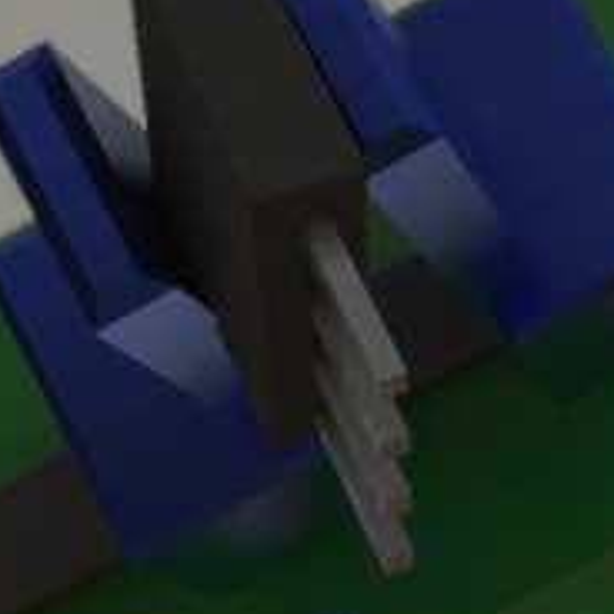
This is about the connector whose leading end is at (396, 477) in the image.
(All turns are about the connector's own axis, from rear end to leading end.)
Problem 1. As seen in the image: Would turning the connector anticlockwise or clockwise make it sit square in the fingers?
anticlockwise

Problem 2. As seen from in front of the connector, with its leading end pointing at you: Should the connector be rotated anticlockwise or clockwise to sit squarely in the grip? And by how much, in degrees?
20° anticlockwise

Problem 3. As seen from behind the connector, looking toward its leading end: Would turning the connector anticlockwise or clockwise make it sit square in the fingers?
clockwise

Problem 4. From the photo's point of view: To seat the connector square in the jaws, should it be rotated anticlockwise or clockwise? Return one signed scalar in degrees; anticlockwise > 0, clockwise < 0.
20
